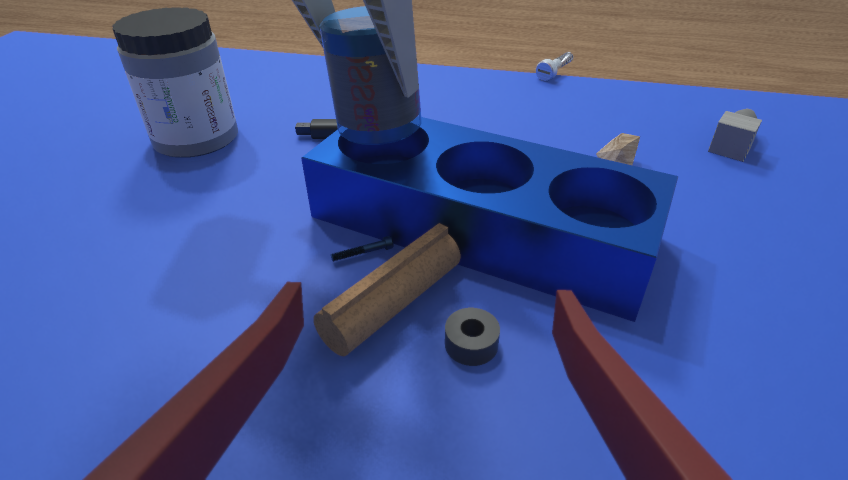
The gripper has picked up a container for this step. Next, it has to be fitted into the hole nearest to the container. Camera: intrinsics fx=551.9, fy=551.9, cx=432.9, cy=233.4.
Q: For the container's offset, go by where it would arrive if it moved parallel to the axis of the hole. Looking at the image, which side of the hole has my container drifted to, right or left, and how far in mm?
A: Left, 1 mm

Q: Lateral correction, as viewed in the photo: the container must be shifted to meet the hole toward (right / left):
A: Right

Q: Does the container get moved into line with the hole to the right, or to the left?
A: right

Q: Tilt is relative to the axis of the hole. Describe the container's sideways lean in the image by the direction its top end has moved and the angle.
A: Left, 3.3°

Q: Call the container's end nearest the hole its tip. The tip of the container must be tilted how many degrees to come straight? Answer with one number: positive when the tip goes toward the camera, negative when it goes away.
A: -2.8°

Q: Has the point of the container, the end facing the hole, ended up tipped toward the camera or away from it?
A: Toward the camera

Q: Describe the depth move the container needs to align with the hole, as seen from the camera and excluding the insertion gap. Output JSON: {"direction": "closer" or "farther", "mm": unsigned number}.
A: {"direction": "farther", "mm": 2}

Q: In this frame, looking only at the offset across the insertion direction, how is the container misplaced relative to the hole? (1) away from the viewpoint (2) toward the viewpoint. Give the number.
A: 2

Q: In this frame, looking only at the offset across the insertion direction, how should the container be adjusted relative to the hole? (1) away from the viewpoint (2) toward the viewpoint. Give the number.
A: 1
